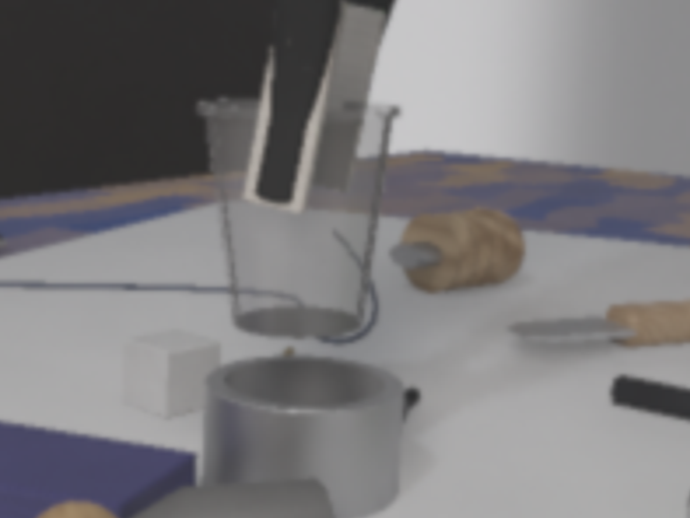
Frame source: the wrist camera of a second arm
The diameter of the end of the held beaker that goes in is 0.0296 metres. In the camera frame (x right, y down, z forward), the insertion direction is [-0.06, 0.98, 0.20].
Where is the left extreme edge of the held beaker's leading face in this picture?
x=233, y=322

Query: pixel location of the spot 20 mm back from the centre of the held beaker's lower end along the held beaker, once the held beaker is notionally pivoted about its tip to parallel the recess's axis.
x=302, y=236

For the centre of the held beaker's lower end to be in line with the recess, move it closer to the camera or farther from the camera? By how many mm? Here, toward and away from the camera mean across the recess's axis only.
Hard to tell from this view: somewhere between 16.0 mm closer and 4.0 mm closer. I'd look again from closer, or from another side.

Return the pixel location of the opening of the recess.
x=305, y=381

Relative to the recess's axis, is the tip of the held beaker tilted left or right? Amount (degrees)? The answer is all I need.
Right, 2 degrees

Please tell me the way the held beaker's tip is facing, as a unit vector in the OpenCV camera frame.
[-0.02, 0.98, 0.19]

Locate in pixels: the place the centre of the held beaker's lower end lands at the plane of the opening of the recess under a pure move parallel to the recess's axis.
x=296, y=373

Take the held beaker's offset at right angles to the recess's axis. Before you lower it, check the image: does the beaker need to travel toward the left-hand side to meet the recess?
No

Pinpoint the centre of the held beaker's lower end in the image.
x=298, y=323

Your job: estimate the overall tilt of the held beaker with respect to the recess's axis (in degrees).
2 degrees
